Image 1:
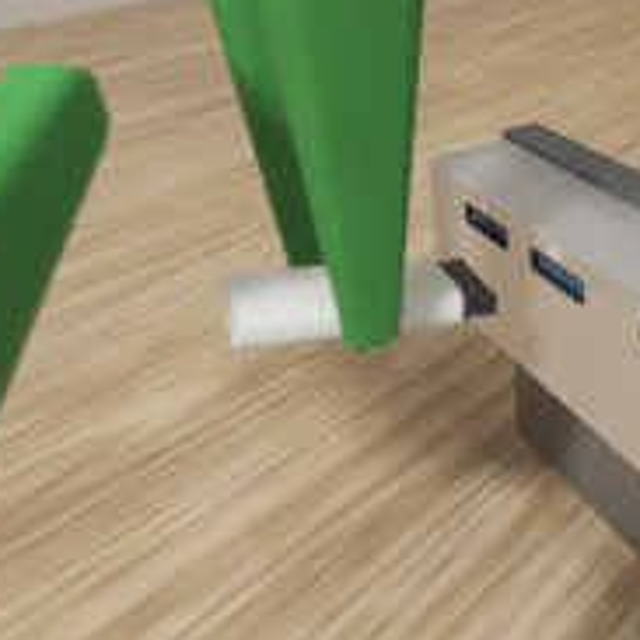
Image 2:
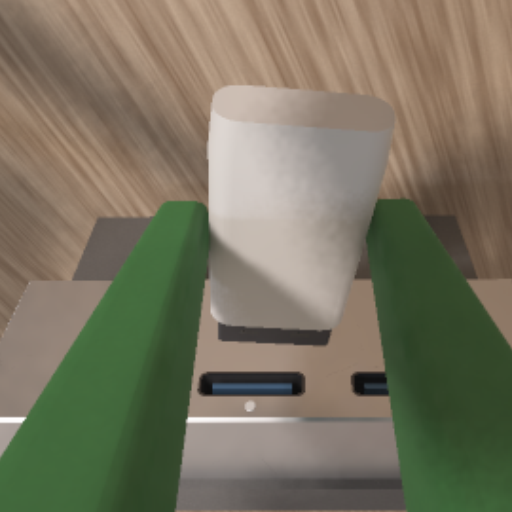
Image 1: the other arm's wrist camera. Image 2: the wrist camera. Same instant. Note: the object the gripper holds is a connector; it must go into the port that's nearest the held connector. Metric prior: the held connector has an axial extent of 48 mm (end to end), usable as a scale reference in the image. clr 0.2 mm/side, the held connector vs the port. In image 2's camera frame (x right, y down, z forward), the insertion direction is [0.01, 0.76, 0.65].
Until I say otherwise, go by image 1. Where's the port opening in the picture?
[555, 275]

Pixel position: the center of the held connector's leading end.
[478, 285]

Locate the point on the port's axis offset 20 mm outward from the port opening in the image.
[468, 301]

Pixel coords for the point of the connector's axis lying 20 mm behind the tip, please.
[381, 296]

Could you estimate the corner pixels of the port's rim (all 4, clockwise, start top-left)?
[530, 247], [583, 283], [583, 305], [531, 267]

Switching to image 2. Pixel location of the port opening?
[251, 384]

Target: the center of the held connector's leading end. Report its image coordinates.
[273, 333]

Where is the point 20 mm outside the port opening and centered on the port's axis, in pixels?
[246, 315]

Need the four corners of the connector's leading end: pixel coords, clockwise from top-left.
[219, 320], [327, 326], [328, 347], [217, 341]

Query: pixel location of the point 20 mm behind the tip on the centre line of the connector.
[283, 263]

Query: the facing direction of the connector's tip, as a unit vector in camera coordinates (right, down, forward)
[-0.09, 0.66, 0.75]

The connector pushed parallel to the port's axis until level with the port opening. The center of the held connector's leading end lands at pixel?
[275, 384]

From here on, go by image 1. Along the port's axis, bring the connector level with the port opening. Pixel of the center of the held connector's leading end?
[543, 266]

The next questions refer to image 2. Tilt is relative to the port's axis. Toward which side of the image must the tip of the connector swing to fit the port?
Right

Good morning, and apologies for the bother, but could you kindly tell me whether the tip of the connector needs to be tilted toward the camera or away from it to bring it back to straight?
Toward

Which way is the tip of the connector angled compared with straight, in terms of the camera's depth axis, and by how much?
Away from the camera, 8°

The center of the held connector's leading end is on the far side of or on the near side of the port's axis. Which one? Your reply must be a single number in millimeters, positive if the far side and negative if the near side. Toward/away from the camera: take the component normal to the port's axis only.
-0.5

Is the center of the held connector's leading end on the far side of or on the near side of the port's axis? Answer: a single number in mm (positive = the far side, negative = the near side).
-0.5

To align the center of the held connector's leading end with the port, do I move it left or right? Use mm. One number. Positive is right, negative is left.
-4.6

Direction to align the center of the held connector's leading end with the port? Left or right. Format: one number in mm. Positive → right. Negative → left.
-4.6

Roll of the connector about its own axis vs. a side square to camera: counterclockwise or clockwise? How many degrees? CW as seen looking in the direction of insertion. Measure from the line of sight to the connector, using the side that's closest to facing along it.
6° counterclockwise
